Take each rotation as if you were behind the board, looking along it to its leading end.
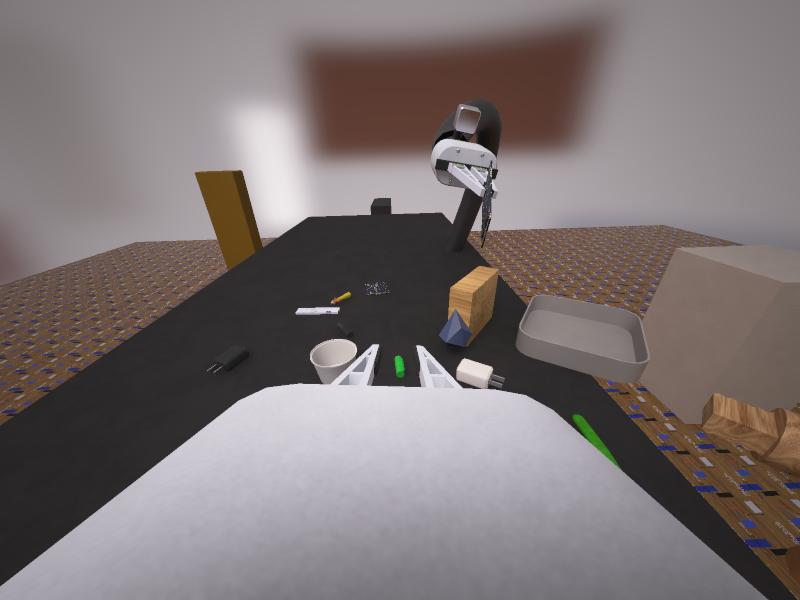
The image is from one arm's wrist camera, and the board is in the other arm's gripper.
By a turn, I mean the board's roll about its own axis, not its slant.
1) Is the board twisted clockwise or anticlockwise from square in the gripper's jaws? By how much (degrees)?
Clockwise, 16 deg

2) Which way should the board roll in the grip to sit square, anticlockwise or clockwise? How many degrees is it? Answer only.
Anticlockwise, 16 deg
